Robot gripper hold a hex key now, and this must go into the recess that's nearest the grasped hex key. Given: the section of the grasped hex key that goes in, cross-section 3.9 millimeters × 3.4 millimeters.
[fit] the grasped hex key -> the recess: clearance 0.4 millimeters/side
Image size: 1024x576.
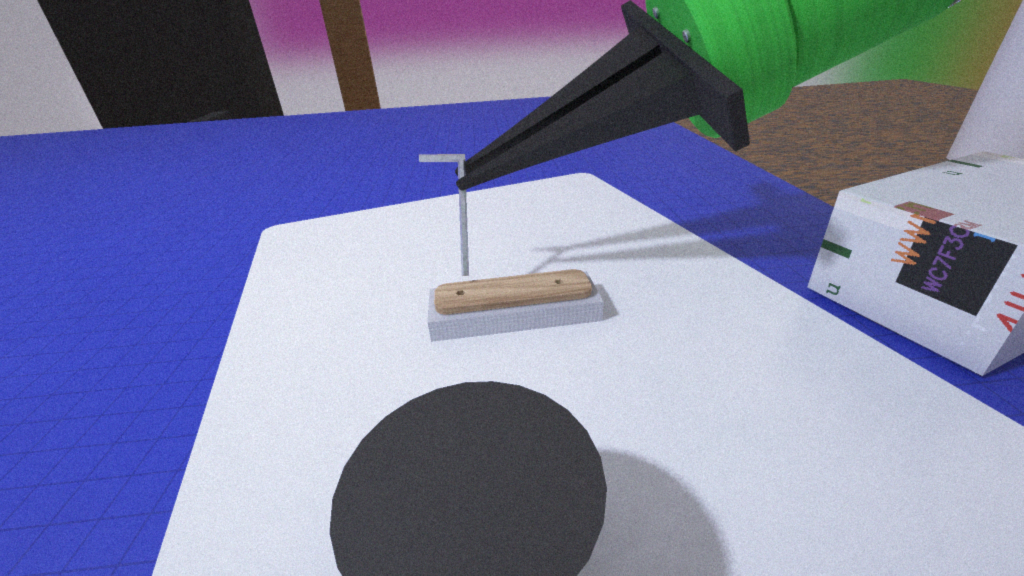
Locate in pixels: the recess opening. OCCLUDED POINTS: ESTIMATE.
(460, 292)
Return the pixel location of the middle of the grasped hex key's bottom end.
(465, 275)
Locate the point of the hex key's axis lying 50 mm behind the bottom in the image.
(462, 178)
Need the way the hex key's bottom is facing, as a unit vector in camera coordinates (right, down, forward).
[0.03, 1.00, 0.04]
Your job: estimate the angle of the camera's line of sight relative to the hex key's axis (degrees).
88°
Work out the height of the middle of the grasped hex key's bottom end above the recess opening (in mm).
4.2 mm
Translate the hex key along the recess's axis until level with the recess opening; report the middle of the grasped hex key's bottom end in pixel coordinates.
(466, 282)
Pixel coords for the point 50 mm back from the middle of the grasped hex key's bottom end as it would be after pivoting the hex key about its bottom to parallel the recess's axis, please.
(453, 182)
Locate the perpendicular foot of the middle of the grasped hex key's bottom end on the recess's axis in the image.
(459, 285)
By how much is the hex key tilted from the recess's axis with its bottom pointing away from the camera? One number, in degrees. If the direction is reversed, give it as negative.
-28
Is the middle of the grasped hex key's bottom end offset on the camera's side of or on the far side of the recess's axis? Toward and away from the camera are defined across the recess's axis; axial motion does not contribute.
Far side
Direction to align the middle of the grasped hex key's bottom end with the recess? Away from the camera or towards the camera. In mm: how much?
Towards, 8.6 mm
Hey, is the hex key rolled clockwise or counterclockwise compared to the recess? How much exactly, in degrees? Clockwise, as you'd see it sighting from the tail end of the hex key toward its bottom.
Can't tell exactly from this view: somewhere between 17° clockwise and 40° counterclockwise. A closer look or another angle would help.
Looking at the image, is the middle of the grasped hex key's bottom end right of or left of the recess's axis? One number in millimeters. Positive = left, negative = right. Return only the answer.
-3.5
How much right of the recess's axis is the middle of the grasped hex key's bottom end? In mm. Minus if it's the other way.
3.5
